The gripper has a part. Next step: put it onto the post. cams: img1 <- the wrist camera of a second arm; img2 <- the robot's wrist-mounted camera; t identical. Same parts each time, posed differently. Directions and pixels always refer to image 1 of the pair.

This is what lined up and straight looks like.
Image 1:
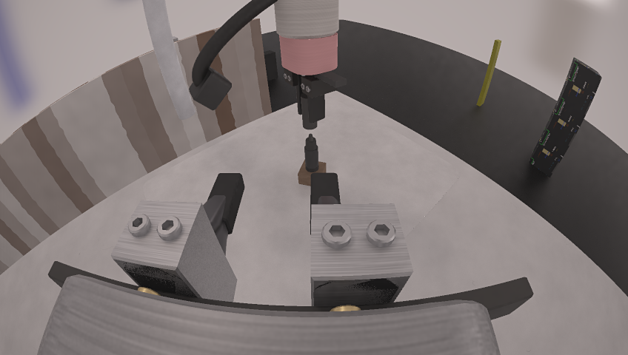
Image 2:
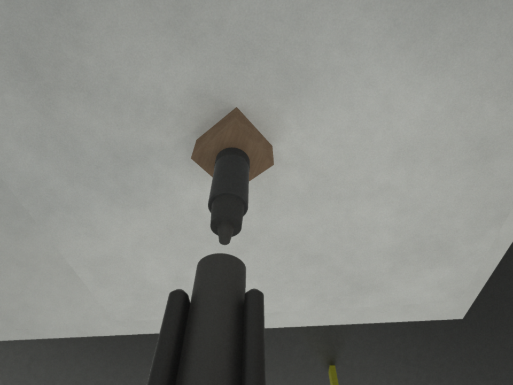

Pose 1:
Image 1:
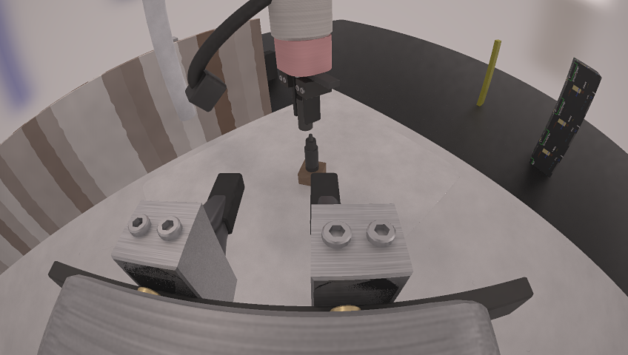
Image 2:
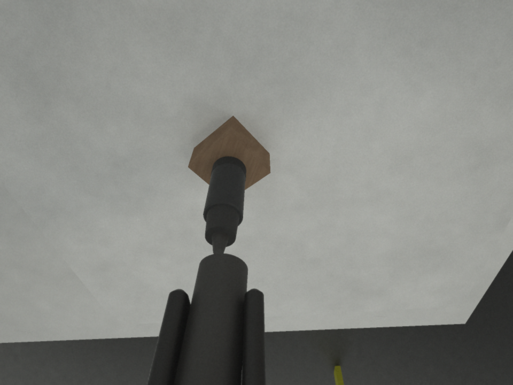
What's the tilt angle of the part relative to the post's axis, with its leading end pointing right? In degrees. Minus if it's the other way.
-1
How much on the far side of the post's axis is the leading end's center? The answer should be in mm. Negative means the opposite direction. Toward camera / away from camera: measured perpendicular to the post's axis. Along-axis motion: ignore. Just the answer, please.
0.7
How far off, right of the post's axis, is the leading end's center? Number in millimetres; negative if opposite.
-5.0

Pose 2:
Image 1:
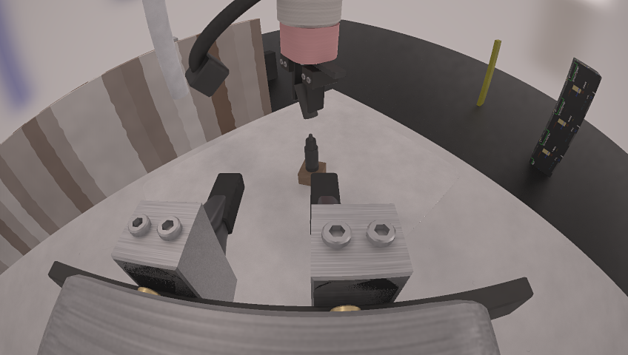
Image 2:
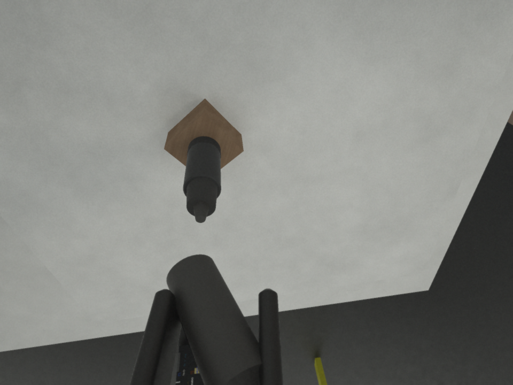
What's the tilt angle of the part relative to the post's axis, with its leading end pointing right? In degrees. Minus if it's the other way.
12
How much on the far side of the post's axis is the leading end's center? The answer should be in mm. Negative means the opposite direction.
-1.7
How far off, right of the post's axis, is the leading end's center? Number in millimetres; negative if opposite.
1.4

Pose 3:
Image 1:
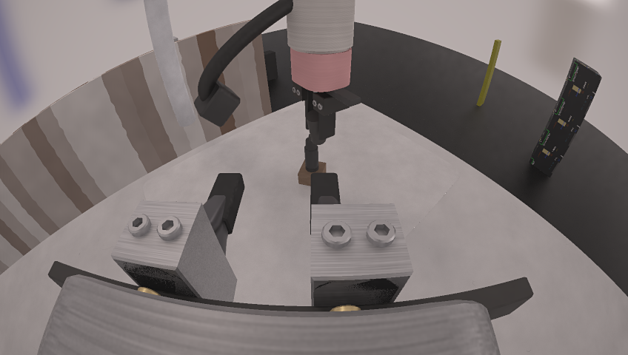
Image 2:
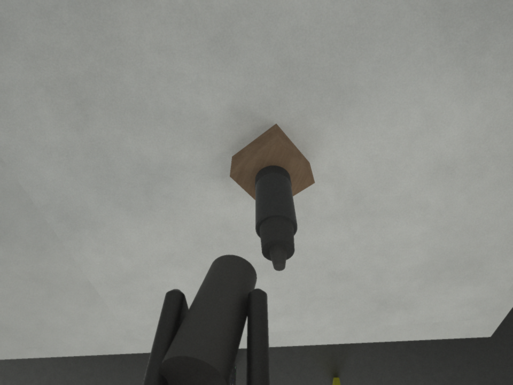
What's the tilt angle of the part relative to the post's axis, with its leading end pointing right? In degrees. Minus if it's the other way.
6
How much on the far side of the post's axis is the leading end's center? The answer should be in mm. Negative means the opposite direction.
-13.0
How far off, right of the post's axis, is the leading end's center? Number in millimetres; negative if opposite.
9.0
